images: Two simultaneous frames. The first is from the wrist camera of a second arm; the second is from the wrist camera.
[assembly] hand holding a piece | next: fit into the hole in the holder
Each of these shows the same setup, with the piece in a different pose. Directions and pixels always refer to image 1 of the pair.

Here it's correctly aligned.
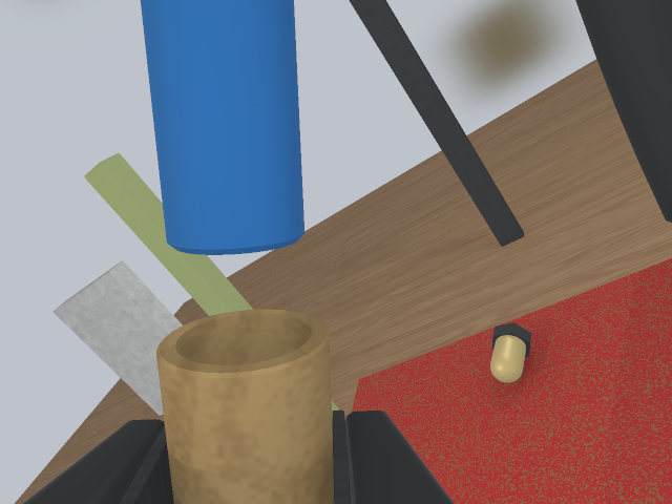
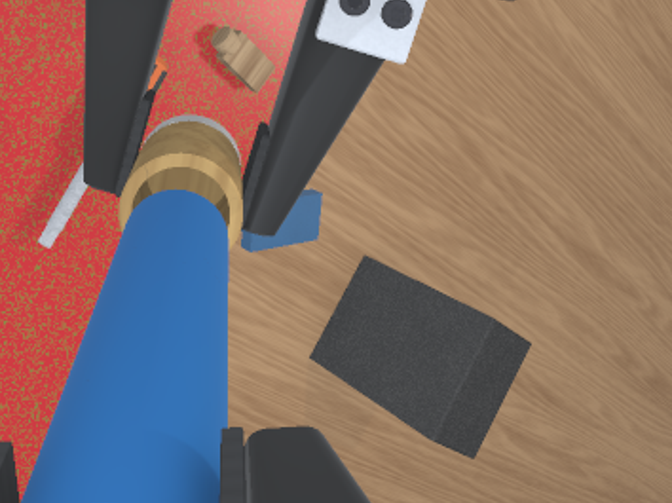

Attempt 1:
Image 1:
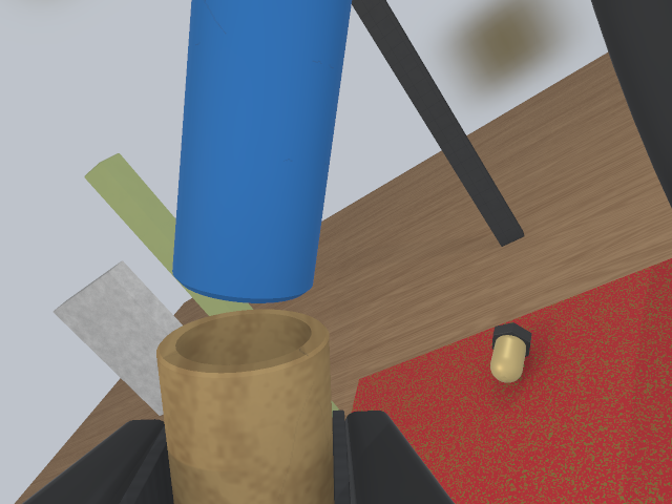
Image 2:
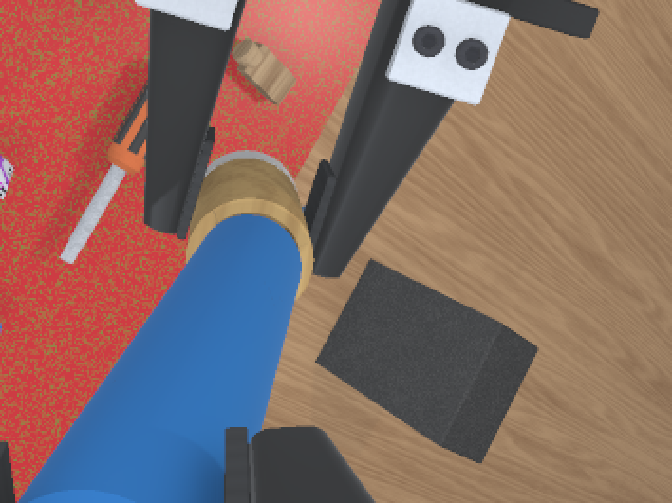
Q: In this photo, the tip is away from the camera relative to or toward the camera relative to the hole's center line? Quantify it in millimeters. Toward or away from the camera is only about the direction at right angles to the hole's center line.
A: toward, 2.5 mm
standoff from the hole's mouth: 8.1 mm

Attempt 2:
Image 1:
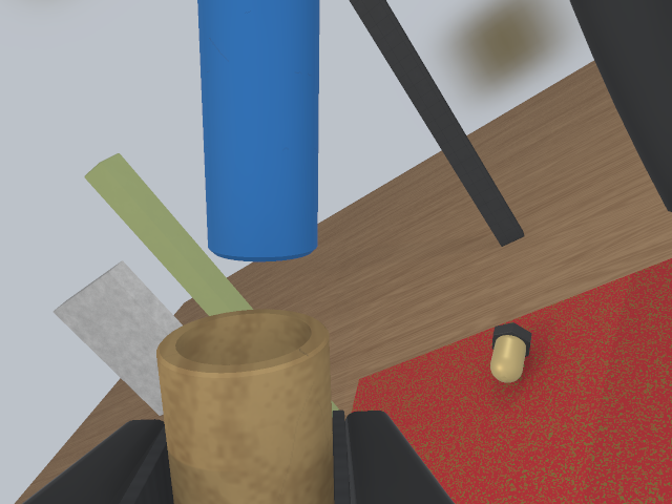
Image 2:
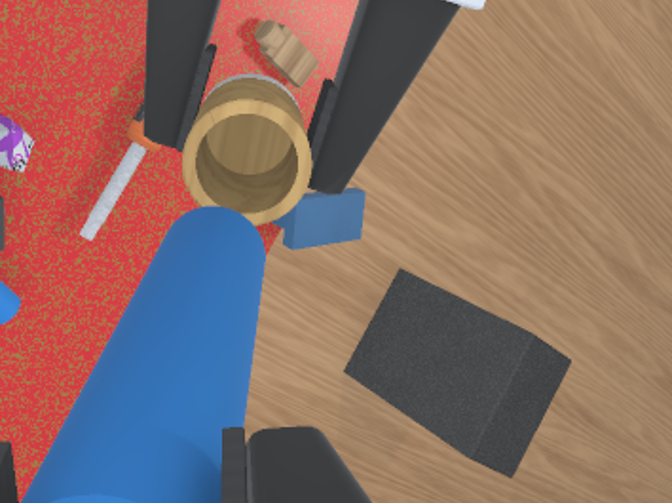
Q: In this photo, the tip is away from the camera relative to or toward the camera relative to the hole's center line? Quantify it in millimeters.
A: away, 13.9 mm
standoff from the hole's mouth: 8.6 mm

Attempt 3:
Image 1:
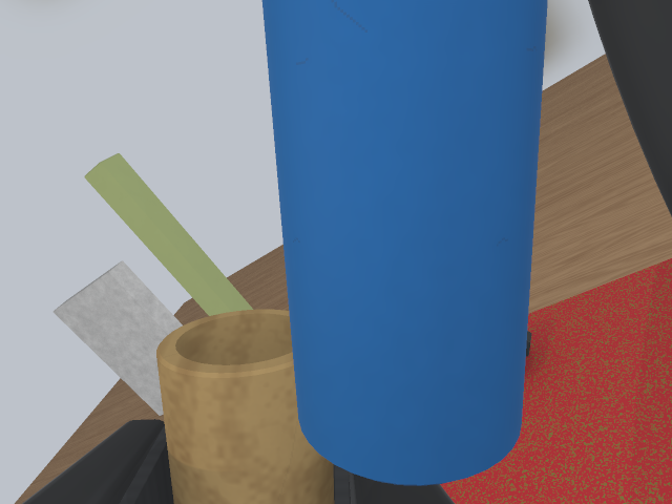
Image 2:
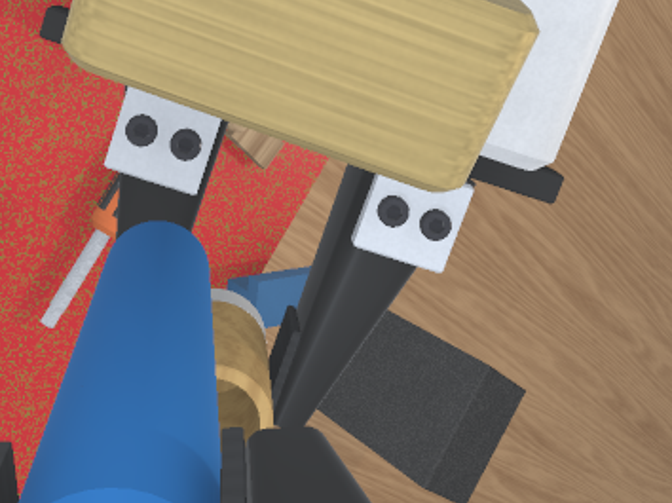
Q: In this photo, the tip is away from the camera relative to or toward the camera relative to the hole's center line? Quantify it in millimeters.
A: toward, 26.5 mm
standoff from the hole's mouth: 3.0 mm
